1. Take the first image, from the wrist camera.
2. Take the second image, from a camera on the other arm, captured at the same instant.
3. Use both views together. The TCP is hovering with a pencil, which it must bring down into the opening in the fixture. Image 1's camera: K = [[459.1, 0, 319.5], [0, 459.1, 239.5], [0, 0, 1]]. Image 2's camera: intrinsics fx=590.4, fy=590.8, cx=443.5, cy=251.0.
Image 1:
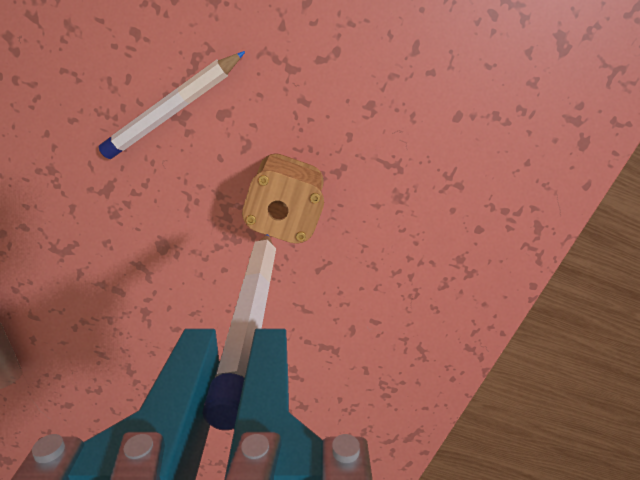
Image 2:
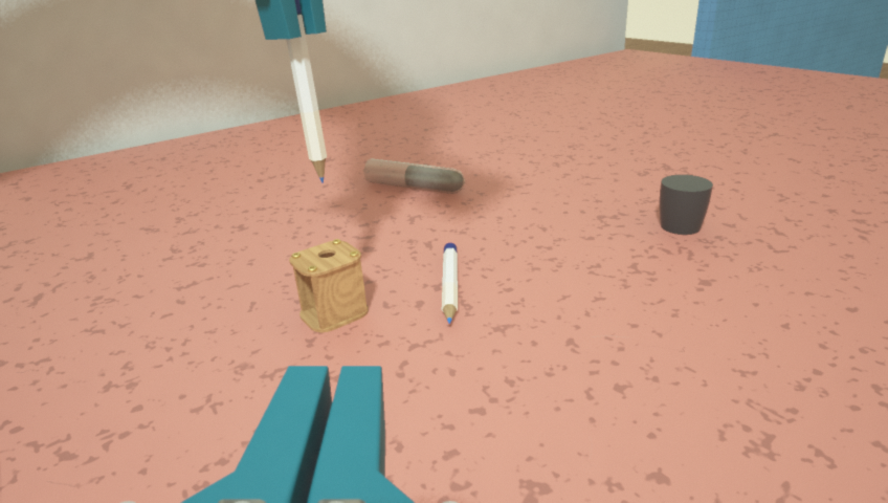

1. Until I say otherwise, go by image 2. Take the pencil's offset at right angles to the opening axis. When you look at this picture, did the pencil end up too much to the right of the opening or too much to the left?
right
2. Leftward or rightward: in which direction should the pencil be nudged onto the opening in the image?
Leftward
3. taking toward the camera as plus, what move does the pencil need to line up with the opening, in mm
-4 mm
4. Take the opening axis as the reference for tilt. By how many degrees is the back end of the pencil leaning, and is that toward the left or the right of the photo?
2°, toward the left.
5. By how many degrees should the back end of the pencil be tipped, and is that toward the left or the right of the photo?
2°, toward the right.
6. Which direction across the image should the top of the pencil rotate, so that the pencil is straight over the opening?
Right
